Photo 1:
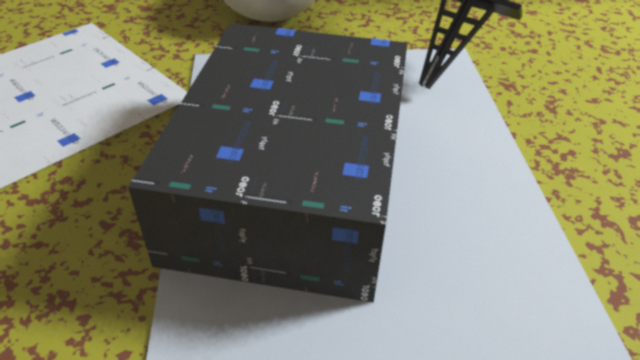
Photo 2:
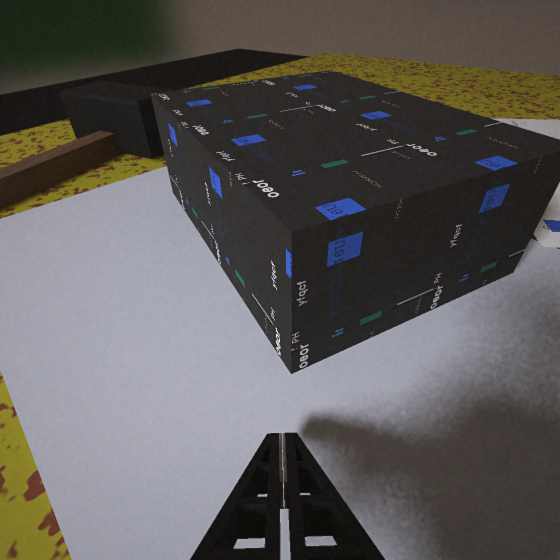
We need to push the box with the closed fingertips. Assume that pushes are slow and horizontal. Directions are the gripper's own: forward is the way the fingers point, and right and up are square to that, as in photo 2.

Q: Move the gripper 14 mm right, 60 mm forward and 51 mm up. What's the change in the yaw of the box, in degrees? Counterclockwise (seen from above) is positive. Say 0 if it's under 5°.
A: 0
